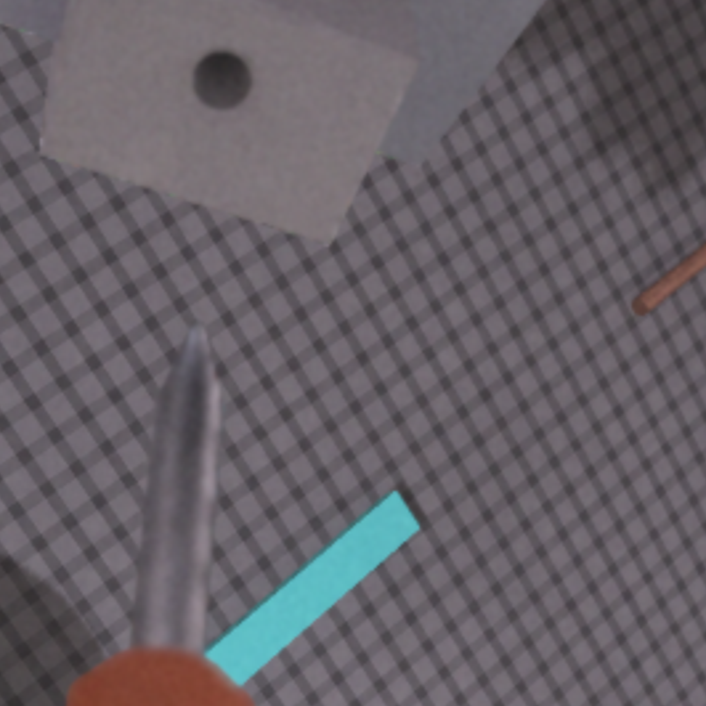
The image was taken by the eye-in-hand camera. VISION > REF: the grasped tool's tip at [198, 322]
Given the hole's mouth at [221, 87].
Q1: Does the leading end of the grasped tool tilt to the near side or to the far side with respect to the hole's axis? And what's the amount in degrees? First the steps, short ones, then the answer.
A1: Leading end at [198, 322]
20 mm back along its center line: [171, 599]
If it were straight, that would be at [194, 563]
The difference has a component of 41.6 px to the far side
At about 10.93 px/mm, that's 41.6 / 10.93 = 3.8 mm
Its back end leans asin(3.8 / 20) = 11° that way, so its leading end points to the near side
Final answer: 11° to the near side
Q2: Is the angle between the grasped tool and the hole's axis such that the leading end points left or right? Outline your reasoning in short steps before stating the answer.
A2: Leading end at [198, 322]
20 mm back along its center line: [171, 599]
If it were straight, that would be at [194, 563]
The difference has a component of 23.2 px left
At about 17.41 px/mm, that's 23.2 / 17.41 = 1.3 mm
Its back end leans asin(1.3 / 20) = 4° that way, so its leading end points right
Final answer: Right
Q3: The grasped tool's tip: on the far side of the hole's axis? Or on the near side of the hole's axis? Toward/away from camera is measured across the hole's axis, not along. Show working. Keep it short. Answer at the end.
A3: Leading end at [198, 322], hole at [221, 87]
Gap along the axis ≈ 27.6 mm
Pushed straight in, it lands at [201, 79]
Its miss has a component of 7.7 px to the near side
Scale that way ≈ 12.67 px/mm
Offset = 7.7 / 12.67 = 0.6 mm
Final answer: Near side
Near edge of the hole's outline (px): [222, 57]
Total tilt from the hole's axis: 12°
